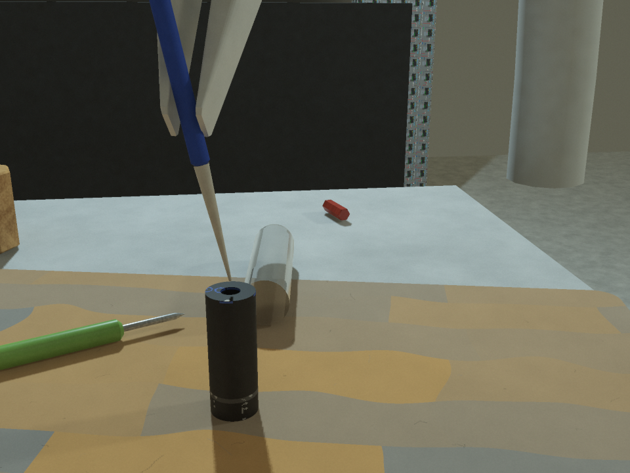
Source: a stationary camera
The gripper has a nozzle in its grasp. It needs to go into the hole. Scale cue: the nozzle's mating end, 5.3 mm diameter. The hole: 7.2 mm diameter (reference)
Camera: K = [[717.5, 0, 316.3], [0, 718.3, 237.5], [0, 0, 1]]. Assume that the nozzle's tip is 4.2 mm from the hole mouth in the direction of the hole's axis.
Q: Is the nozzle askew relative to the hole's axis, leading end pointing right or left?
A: Right
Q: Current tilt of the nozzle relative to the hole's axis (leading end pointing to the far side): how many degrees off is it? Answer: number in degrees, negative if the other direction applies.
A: -2
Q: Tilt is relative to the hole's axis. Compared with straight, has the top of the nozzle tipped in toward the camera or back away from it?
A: It has tipped 2 degrees back away from the camera.
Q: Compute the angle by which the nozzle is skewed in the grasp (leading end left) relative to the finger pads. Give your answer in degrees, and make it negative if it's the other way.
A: -12
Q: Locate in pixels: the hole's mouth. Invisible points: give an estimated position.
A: [230, 290]
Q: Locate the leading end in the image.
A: [230, 280]
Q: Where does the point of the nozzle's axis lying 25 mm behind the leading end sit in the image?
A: [213, 214]
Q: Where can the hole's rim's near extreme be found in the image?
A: [230, 294]
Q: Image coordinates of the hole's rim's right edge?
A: [240, 290]
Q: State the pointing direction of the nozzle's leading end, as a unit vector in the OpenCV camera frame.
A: [0.19, 0.93, 0.31]
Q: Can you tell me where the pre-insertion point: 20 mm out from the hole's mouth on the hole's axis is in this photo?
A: [228, 238]
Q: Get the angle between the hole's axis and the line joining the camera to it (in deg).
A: 67
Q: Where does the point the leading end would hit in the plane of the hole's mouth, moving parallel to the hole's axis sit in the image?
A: [230, 291]
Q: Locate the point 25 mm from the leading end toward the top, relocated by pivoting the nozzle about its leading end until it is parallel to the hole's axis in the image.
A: [228, 213]
